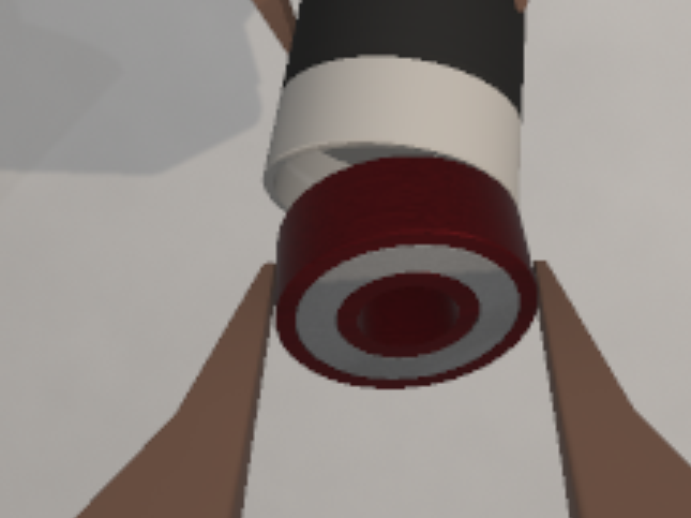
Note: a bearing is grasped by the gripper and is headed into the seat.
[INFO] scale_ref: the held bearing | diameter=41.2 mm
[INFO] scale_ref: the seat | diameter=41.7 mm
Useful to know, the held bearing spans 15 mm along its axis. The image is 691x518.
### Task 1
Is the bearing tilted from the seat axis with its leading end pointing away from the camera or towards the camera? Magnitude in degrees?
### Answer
19° away
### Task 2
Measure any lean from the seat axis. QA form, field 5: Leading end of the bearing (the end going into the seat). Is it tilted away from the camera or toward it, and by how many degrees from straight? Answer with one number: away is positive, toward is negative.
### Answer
19°
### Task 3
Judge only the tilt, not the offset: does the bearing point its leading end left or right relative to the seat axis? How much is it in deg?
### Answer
10° left
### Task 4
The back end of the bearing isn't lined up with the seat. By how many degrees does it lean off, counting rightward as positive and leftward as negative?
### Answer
+10°
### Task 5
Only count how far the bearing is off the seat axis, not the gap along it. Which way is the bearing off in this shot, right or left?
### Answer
It's off to the right.
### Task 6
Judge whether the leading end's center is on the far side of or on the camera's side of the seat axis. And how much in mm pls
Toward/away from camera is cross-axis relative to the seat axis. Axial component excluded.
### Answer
4 mm to the camera's side
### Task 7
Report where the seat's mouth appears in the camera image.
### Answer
(389, 200)
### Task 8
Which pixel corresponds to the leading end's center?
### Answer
(400, 241)
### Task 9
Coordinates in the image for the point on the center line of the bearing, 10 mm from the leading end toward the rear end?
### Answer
(405, 291)
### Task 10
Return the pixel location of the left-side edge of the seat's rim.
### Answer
(273, 186)
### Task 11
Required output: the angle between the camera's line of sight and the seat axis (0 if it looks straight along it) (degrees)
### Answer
67
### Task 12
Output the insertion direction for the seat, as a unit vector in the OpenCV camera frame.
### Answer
[0.10, -0.83, 0.56]
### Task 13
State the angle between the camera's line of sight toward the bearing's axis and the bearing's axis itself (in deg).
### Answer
51
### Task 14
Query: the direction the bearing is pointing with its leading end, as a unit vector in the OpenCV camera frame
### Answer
[-0.10, -0.62, 0.78]
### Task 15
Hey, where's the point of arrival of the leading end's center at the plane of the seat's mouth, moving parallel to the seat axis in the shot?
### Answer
(406, 192)
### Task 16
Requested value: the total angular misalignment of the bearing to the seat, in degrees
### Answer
21
